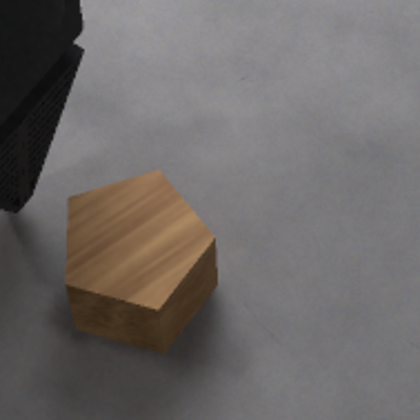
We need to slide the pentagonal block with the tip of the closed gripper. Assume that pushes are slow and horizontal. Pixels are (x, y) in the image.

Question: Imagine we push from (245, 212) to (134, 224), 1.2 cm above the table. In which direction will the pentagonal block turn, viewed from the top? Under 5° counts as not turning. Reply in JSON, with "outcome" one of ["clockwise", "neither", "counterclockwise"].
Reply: {"outcome": "counterclockwise"}
